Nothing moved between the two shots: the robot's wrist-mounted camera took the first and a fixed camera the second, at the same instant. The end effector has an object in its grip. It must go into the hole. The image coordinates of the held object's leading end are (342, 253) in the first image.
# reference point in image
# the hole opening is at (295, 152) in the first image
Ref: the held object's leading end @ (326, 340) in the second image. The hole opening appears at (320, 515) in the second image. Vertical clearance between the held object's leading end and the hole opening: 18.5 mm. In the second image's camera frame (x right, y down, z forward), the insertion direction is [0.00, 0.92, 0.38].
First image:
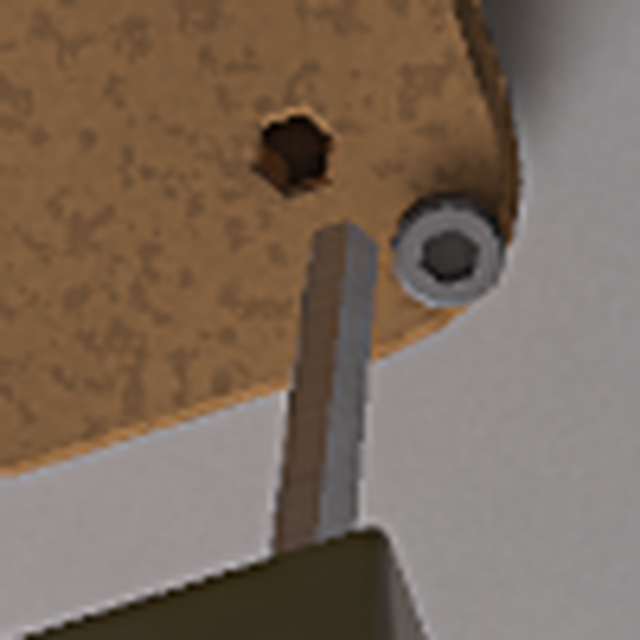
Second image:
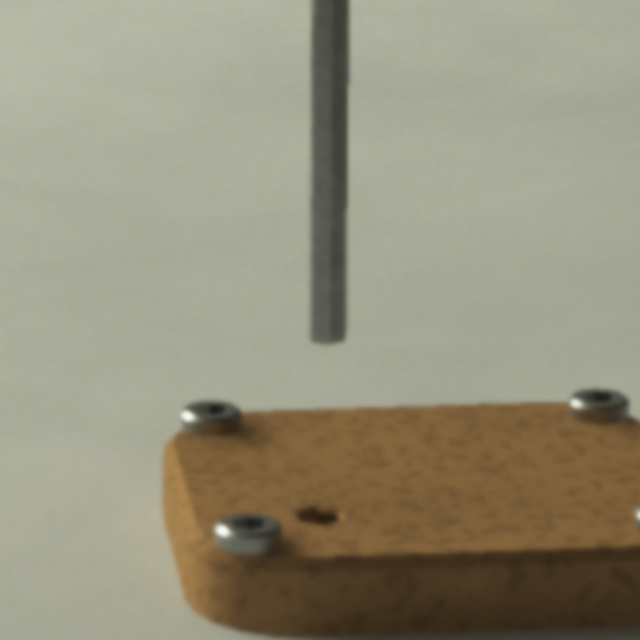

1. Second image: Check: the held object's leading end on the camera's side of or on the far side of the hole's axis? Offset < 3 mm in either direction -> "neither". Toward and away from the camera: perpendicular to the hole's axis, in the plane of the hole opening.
neither
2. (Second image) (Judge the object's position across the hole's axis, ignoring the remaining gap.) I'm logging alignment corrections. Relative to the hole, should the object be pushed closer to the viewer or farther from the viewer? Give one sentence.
It should be pushed farther from the viewer.
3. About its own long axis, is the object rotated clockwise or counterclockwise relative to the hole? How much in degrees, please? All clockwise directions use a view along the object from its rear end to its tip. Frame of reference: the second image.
0°
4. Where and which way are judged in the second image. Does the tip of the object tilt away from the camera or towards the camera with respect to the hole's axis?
Towards
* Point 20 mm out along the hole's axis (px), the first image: (298, 277)
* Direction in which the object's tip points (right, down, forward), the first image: [0.01, -0.45, 0.89]
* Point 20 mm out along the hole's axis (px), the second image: (324, 317)
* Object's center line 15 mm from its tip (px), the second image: (328, 183)
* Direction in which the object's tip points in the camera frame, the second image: [0.01, 0.94, 0.33]
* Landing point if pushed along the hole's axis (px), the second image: (323, 524)
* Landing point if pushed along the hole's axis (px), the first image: (336, 139)
